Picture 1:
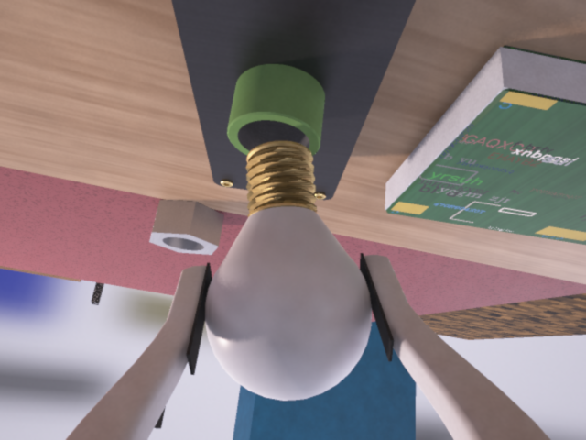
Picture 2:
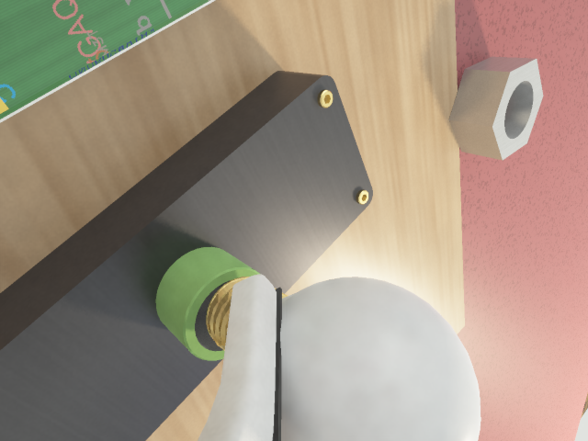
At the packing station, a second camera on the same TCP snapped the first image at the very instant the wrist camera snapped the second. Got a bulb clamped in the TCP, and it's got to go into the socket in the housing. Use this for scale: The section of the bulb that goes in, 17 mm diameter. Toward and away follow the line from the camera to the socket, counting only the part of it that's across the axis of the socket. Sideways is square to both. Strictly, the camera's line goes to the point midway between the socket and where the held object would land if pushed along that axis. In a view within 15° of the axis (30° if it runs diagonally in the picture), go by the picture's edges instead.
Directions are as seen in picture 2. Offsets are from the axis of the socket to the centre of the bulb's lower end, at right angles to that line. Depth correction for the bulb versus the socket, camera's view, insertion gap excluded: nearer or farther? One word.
farther
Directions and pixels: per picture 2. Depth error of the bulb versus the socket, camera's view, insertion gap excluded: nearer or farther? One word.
nearer
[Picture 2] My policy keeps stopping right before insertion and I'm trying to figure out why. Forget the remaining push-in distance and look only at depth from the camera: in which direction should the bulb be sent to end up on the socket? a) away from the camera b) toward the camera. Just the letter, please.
a
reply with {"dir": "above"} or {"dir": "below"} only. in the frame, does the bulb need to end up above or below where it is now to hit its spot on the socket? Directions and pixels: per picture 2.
{"dir": "below"}
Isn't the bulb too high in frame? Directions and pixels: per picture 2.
Yes
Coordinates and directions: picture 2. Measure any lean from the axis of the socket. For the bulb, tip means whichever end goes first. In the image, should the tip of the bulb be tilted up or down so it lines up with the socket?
up
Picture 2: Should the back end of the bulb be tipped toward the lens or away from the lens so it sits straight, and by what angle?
Away from the lens, 9.9°
